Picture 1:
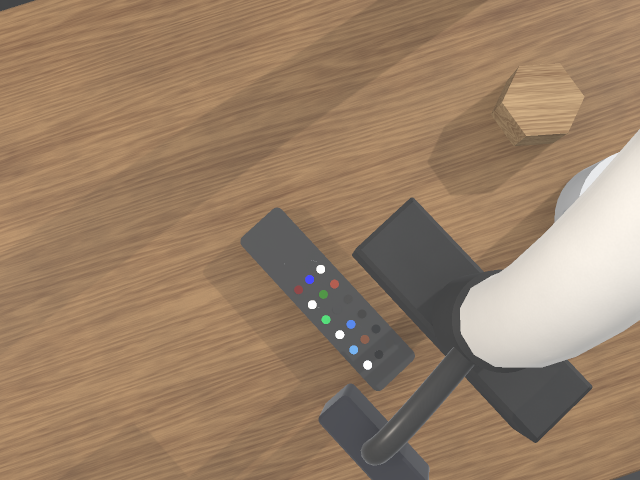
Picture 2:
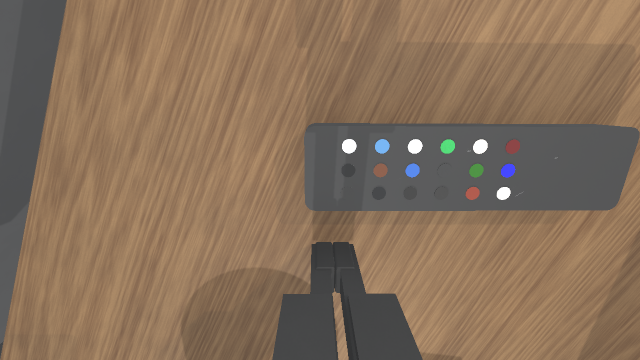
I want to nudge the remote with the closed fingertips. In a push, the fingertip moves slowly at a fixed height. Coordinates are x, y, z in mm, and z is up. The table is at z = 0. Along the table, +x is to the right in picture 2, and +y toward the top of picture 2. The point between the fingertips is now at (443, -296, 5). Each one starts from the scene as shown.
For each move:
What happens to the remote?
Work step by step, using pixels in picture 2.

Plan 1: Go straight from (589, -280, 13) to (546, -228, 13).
Center of mass: (459, 166)
Path: (595, 231) to (538, 139)
Looking along the push, its line passes 37 mm right of the center of mass.
Pushing on the right turns it counterclockwise.
Answer: It slides, and turns counterclockwise by about 30° (seen from above).

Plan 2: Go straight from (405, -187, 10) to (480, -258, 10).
Center of mass: (459, 166)
Path: (253, 50) to (400, 194)
Looking along the push, its line passes 32 mm right of the center of mass.
Pushing on the right turns it counterclockwise.
Answer: It slides, and turns counterclockwise by about 30° (seen from above).

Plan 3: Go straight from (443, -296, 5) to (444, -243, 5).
Center of mass: (459, 166)
Path: (332, 253) to (333, 165)
Looking along the push, its line passes 66 mm left of the center of mass.
Pushing on the left turns it clockwise.
Answer: It slides, and turns clockwise by about 15° (seen from above).

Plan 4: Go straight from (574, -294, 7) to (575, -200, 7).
Center of mass: (459, 166)
Path: (554, 249) to (599, 81)
Looking along the push, its line passes 64 mm right of the center of mass.
Pushing on the right turns it counterclockwise.
Answer: It slides, and turns counterclockwise by about 40° (seen from above).

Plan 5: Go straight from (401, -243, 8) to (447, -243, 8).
Center of mass: (459, 166)
Path: (252, 166) to (340, 166)
The line of the push goes through the center of mass.
That leaves almost no lever to turn it.
Answer: It slides along with almost no turn.

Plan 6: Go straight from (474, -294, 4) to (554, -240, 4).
Center of mass: (459, 166)
Path: (382, 247) to (535, 158)
Looking along the push, its line passes 21 mm right of the center of mass.
Pushing on the right turns it counterclockwise.
Answer: It slides, and turns counterclockwise by about 15° (seen from above).
